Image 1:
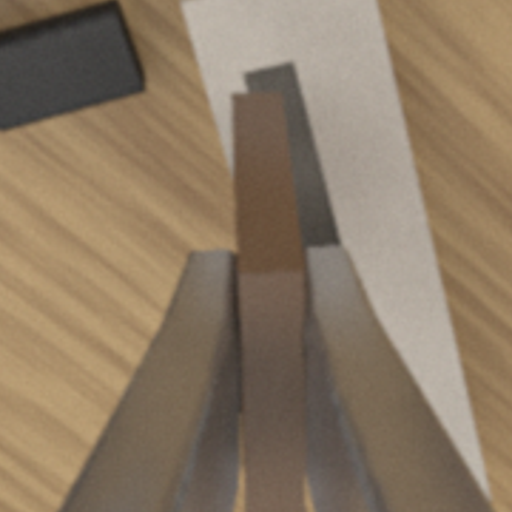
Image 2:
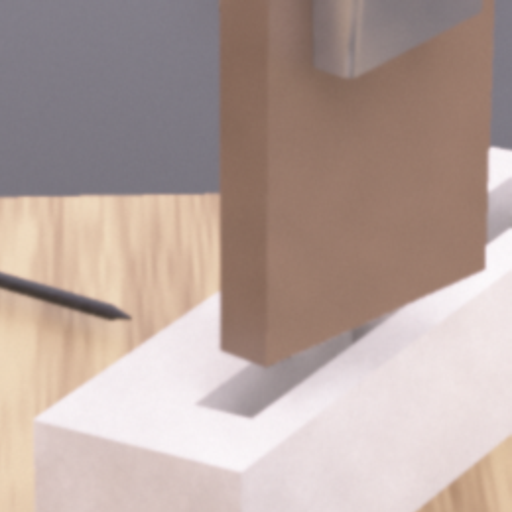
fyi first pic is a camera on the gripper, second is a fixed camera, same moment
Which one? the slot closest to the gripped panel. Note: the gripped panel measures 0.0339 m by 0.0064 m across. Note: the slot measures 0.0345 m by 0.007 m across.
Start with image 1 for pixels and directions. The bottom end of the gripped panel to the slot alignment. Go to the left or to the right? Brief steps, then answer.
Leading end at [258, 211], slot at [299, 181]
Gap along the axis ≈ 6.0 mm
Pushed straight in, it lands at [257, 191]
Its miss has a component of 42.1 px to the left
Scale that way ≈ 7.38 px/mm
Offset = 42.1 / 7.38 = 5.7 mm
Final answer: Right
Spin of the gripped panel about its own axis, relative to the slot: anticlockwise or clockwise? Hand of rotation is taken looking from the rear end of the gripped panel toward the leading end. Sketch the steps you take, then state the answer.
Across its leading end, its midline runs from [234, 212] to [283, 210]
Matched to the slot, that would run from [235, 217] to [282, 205]
So it's rolled about 13° clockwise
Final answer: Clockwise
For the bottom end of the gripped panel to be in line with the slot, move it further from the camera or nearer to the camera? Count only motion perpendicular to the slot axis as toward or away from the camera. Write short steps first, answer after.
Image 1: leading end at [258, 211], slot at [299, 181]
Image 2: leading end at [354, 311], slot at [304, 352]
Let g be the gap along the axis, d the offset away from image 1's camera, and s the offset to the right in image 1
s ≈ -5.7 mm
In image 1 it looks 3.2 mm out along the axis: 0.43 g + 0.9 d + 0.03 s = 3.2
In image 2 it looks 4.3 mm out along the axis: 0.91 g + 0.32 d + 0.25 s = 4.3
Solving: g = 6.0 mm, d = 0.9 mm
Final answer: Nearer
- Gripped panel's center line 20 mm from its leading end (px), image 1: [264, 286]
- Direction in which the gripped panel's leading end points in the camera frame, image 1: [-0.11, -0.40, 0.91]
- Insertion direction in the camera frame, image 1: [-0.10, -0.41, 0.91]
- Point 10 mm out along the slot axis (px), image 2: [306, 264]
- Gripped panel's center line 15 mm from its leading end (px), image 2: [356, 176]
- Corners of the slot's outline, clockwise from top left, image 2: [192, 404], [353, 289], [411, 301], [252, 419]
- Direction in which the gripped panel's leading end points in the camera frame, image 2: [0.07, 0.89, 0.45]
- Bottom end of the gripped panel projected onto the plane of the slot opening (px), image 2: [353, 363]
